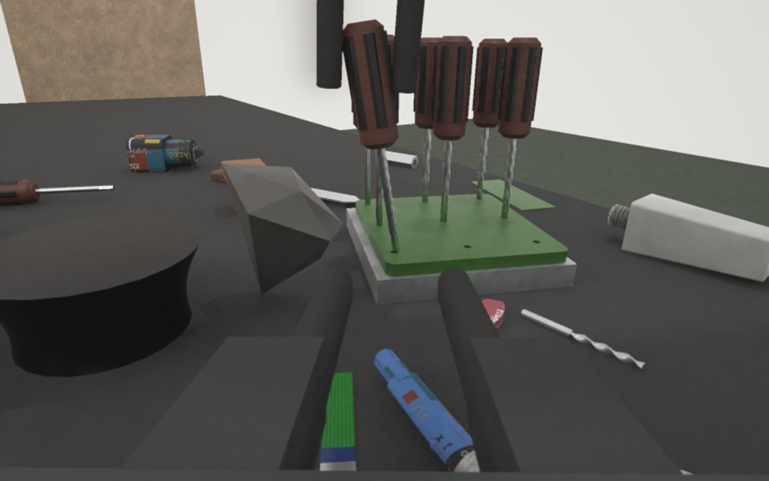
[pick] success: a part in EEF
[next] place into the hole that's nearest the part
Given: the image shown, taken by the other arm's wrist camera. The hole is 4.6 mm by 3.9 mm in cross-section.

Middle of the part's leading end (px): [396, 250]
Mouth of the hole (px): [394, 251]
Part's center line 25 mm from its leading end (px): [389, 206]
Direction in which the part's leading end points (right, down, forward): [0.14, 0.90, 0.41]

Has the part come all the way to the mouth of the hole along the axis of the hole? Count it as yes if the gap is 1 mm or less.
Yes
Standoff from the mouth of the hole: 0 mm
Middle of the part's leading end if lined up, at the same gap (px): [394, 251]
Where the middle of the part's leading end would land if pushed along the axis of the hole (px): [396, 251]

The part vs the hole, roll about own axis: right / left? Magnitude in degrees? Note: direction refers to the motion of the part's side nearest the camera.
Hard to tell from this view: probably between 50° left and 8° right. A closer look or another angle would help.

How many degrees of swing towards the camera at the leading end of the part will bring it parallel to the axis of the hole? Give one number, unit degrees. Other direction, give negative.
+3

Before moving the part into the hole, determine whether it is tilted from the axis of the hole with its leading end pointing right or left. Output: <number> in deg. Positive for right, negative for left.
+9
